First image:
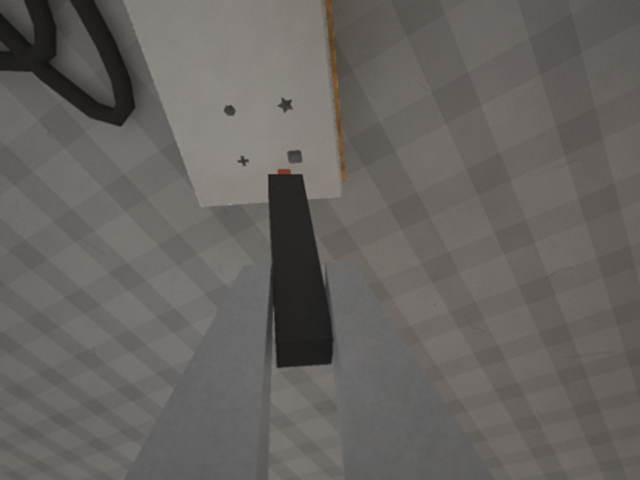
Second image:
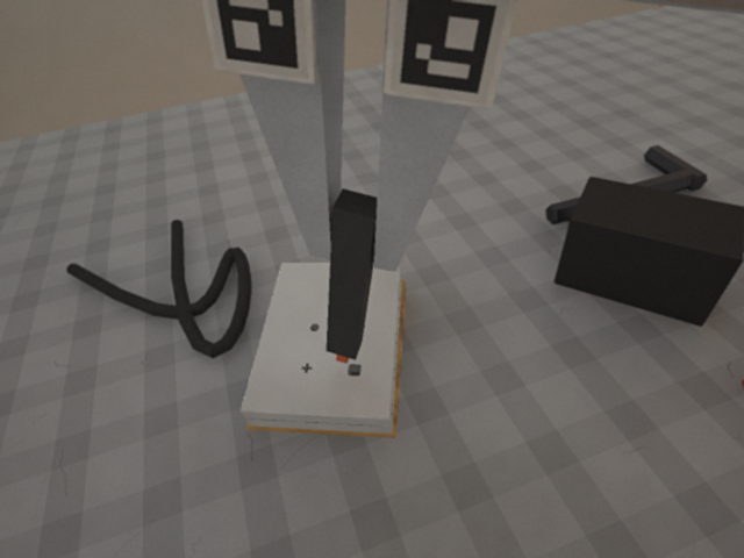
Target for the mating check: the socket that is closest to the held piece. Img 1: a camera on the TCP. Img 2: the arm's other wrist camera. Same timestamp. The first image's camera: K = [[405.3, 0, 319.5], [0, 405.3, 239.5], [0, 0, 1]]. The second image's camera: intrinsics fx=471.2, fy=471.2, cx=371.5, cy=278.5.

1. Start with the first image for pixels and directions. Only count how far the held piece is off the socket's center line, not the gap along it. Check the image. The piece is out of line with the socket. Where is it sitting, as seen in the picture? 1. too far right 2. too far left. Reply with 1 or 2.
2
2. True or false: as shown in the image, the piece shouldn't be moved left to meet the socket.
True
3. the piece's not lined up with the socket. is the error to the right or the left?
to the left
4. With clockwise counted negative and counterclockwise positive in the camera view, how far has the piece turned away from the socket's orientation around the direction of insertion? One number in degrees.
-11°
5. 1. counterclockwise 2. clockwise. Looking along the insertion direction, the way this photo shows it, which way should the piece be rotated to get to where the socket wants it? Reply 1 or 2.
1
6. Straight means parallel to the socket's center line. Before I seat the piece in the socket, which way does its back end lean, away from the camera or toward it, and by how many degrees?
Toward the camera, by 6 degrees.
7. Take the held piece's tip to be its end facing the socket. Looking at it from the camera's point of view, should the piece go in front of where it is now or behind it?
front
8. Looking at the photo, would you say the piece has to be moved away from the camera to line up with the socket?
No
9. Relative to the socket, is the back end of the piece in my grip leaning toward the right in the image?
Yes
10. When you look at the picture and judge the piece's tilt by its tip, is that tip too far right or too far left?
The tip is too far left.
